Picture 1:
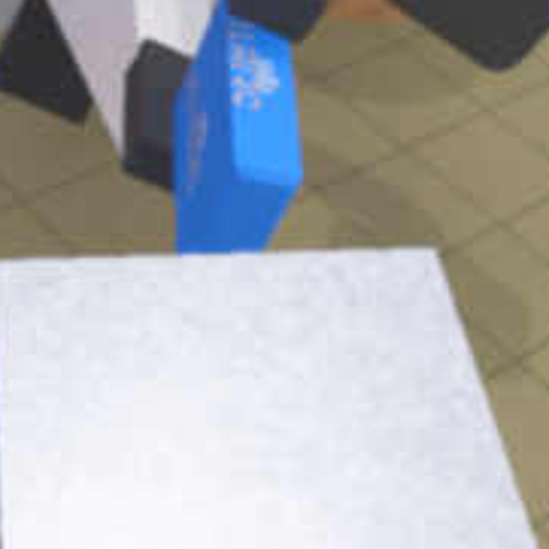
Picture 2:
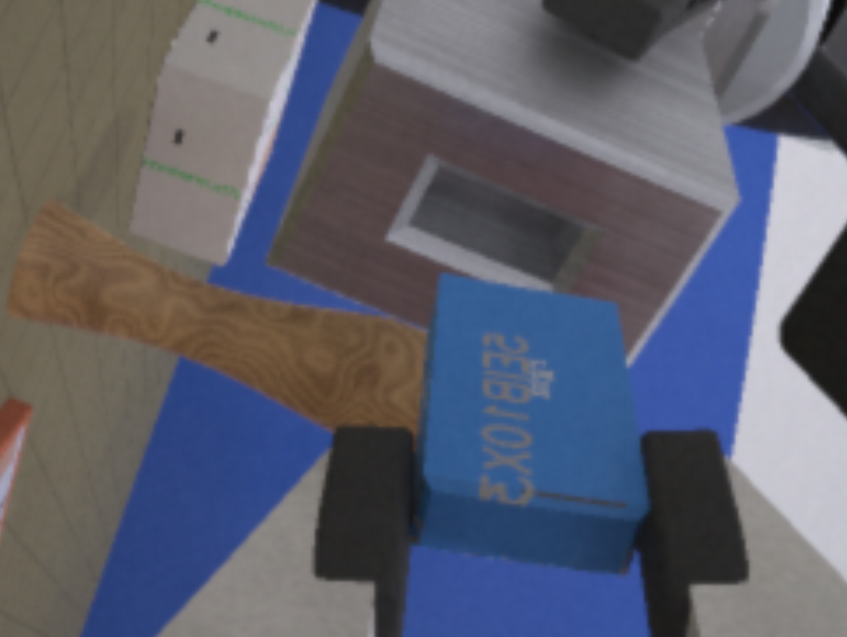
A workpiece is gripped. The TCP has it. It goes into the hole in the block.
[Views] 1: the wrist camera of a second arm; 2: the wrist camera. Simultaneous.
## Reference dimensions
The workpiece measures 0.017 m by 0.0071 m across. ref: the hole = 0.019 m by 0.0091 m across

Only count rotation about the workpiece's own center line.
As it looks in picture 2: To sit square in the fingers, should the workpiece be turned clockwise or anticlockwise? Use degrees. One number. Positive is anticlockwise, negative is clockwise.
10
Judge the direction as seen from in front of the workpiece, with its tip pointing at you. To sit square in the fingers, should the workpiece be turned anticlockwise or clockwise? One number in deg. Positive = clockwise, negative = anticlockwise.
10
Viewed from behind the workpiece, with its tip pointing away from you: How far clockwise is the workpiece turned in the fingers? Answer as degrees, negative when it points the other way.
10
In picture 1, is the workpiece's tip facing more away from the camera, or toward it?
toward
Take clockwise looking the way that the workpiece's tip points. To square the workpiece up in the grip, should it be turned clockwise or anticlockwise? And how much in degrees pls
anticlockwise, 10°
